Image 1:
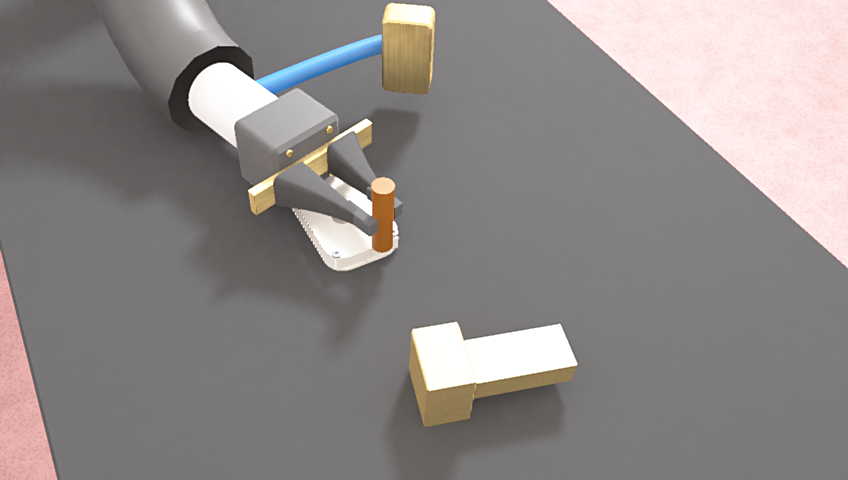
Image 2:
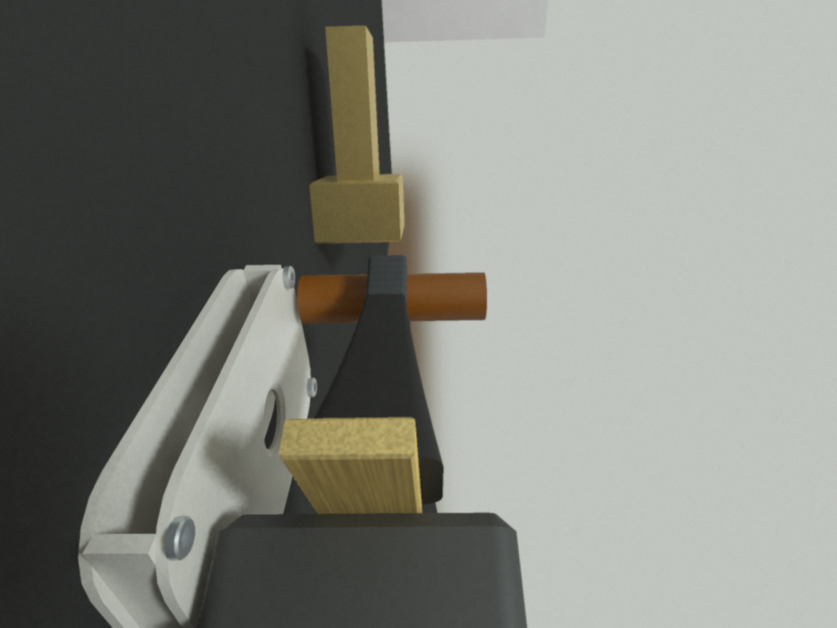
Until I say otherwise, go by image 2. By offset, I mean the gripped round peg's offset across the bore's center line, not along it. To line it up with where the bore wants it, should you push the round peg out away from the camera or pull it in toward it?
Pull in
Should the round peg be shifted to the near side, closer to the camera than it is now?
Yes
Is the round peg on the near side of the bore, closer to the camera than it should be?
No
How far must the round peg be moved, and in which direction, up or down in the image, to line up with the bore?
32.3 mm down
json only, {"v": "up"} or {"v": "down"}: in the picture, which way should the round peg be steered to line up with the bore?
{"v": "down"}
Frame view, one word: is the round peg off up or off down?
up
